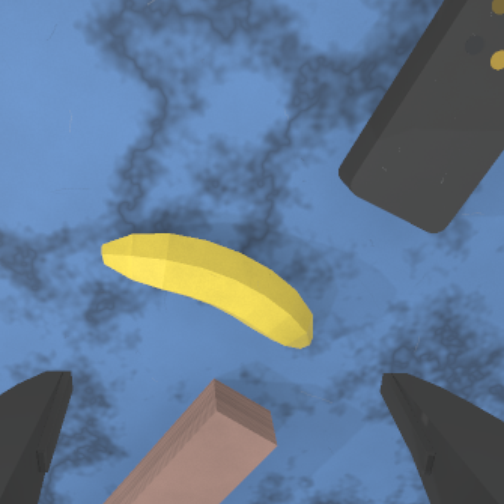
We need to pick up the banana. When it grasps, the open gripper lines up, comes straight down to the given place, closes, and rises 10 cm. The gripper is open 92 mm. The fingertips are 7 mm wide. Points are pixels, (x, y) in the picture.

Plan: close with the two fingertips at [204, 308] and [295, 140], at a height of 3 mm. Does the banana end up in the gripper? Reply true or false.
true
